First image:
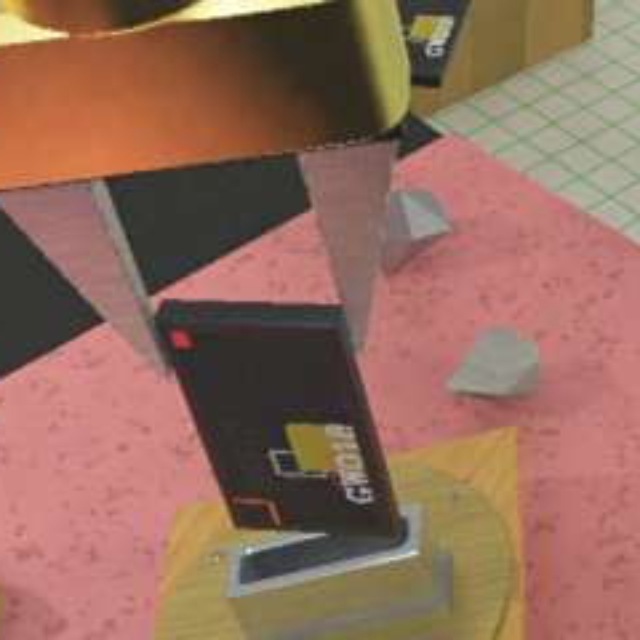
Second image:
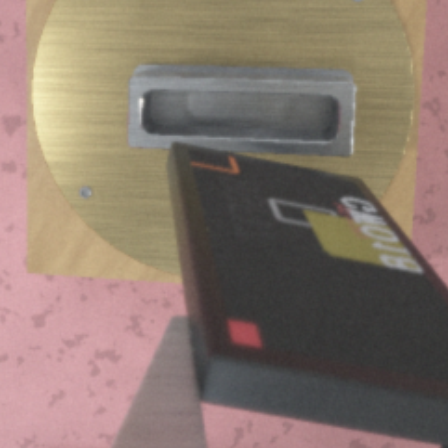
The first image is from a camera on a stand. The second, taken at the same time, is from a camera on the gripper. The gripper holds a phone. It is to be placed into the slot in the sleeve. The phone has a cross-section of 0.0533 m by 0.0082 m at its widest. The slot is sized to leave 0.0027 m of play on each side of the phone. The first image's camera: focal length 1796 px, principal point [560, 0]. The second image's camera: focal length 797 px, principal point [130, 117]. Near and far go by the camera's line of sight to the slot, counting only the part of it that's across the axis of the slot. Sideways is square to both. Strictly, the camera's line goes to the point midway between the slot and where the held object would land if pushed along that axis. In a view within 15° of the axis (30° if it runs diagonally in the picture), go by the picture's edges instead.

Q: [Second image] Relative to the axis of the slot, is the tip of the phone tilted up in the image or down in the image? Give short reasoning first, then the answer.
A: Tip at [264, 173]
50 mm back along its center line: [304, 256]
If it were straight, that would be at [267, 221]
The difference has a component of 34.7 px down in the image
At about 4.64 px/mm, that's 34.7 / 4.64 = 7.5 mm
Its rear end leans asin(7.5 / 50) = 9° that way, so its tip points up in the image
So: up

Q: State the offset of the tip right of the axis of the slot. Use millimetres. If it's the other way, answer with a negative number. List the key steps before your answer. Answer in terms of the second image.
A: Tip at [264, 173], slot at [238, 116]
Gap along the axis ≈ 24.0 mm
Pushed straight in, it lands at [263, 157]
Its miss has a component of 25.9 px right
Scale that way ≈ 3.38 px/mm
Offset = 25.9 / 3.38 = 7.7 mm
So: 7.7

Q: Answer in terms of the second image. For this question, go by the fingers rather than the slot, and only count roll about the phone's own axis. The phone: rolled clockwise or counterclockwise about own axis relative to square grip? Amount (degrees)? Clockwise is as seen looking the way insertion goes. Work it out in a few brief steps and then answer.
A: Across its tip, its midline runs from [170, 154] to [357, 191]
Square in the fingers, that would run from [167, 173] to [361, 173]
So it's rolled about 12° clockwise
So: clockwise, 12°

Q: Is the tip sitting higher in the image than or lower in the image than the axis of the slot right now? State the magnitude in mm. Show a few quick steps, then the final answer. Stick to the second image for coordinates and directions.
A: Tip at [264, 173], slot at [238, 116]
Gap along the axis ≈ 24.0 mm
Pushed straight in, it lands at [263, 157]
Its miss has a component of 40.6 px down in the image
Scale that way ≈ 3.3 px/mm
Offset = 40.6 / 3.3 = 12.3 mm
So: lower, 12.3 mm

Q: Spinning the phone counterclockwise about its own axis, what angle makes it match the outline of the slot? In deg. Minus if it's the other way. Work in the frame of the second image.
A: 12

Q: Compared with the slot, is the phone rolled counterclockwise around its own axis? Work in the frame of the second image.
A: no
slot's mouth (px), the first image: [322, 549]
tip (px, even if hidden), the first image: [317, 522]
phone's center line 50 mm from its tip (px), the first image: [285, 425]
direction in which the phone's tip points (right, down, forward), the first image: [0.11, 0.77, 0.63]
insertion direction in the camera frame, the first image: [0.27, 0.82, 0.50]
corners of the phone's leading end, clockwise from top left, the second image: [173, 142], [361, 179], [353, 203], [167, 167]
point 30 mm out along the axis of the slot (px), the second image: [236, 131]
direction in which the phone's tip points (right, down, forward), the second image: [0.00, -0.28, 0.96]
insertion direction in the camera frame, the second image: [0.15, -0.13, 0.98]
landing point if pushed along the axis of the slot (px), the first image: [343, 573]
